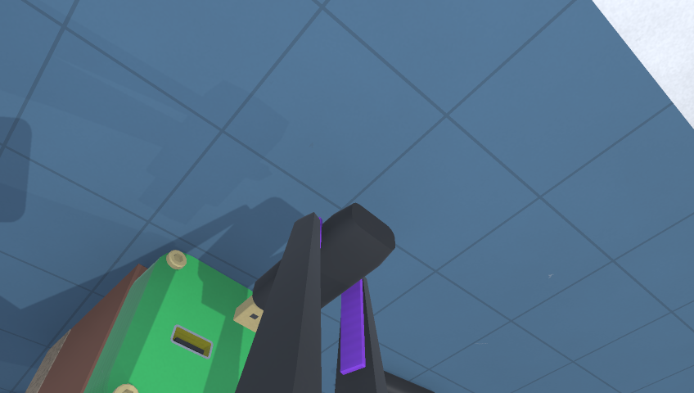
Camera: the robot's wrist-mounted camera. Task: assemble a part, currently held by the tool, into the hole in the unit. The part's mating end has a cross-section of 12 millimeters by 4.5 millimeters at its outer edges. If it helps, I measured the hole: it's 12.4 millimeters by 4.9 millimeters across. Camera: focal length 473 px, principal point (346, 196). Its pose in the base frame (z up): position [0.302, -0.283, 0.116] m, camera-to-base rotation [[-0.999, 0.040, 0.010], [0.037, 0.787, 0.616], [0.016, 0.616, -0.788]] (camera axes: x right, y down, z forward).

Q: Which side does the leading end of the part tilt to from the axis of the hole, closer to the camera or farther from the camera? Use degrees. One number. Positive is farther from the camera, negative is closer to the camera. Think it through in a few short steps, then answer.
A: Leading end at (251, 323)
50 mm back along its center line: (372, 227)
If it were straight, that would be at (379, 231)
The difference has a component of 2.5 px closer to the camera
At about 1.74 px/mm, that's 2.5 / 1.74 = 1.4 mm
Its rear end leans asin(1.4 / 50) = 2° that way, so its leading end points farther from the camera
So: 2
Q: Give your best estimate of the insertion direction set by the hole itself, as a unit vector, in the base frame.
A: [0.73, 0.68, 0.00]
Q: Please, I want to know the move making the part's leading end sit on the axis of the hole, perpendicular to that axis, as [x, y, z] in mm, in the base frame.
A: [5.0, -5.4, 0.1]
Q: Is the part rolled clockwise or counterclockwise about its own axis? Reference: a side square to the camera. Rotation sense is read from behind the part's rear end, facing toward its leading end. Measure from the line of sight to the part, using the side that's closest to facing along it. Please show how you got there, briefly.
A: Across its leading end, its midline runs from (234, 314) to (268, 333)
Square to the camera, that would run from (238, 307) to (264, 340)
So it's rolled about 31° counterclockwise
So: Counterclockwise
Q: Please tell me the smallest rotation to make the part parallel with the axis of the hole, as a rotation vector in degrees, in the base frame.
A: [0, 0, -3]
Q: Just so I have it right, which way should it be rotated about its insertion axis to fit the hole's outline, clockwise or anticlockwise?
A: Anticlockwise
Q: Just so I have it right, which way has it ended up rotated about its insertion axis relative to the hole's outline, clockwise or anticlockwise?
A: Clockwise
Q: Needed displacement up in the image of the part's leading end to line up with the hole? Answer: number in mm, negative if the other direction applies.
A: 6.0
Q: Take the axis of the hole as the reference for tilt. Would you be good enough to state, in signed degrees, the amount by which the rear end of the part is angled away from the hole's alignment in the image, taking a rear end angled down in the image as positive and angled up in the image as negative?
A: -2°
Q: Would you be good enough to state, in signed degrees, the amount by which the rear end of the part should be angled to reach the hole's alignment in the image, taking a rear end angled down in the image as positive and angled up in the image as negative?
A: +2°
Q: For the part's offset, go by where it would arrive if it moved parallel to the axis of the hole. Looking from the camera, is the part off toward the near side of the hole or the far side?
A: Far side
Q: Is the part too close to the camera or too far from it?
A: Too far
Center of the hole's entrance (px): (192, 341)
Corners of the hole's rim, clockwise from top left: (176, 326), (211, 343), (208, 357), (172, 340)
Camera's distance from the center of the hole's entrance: 15.5 cm
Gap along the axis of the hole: 18.9 mm
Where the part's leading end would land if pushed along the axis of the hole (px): (213, 351)
